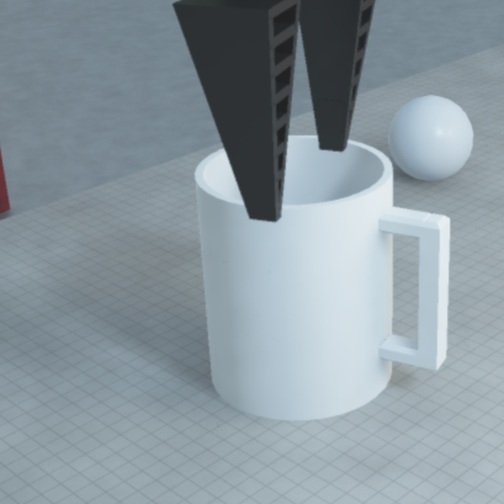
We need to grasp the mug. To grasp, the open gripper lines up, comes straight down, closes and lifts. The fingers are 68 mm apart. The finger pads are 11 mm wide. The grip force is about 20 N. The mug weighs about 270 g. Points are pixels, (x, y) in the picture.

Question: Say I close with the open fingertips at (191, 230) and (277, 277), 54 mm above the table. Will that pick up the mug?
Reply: Yes
